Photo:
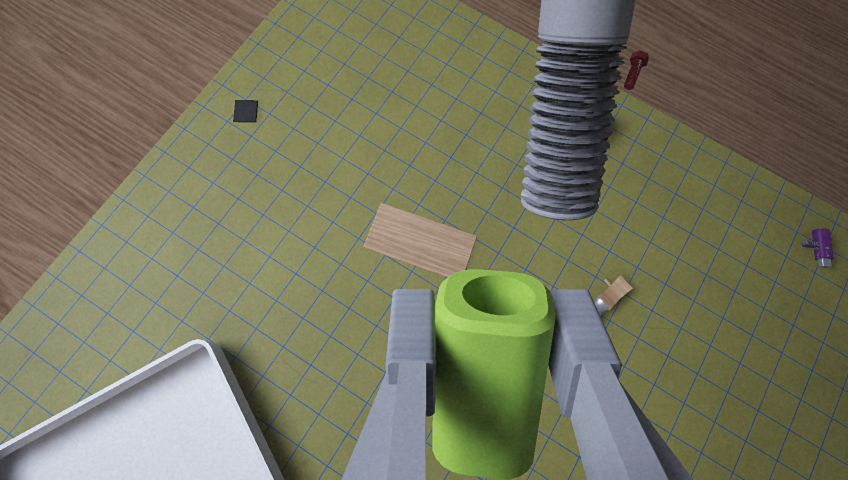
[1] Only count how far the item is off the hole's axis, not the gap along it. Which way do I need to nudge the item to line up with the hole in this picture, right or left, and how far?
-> Left, 10.4 mm

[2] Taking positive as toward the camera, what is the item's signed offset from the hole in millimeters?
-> -3.1 mm

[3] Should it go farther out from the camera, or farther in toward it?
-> Farther in toward the camera, 3.1 mm.
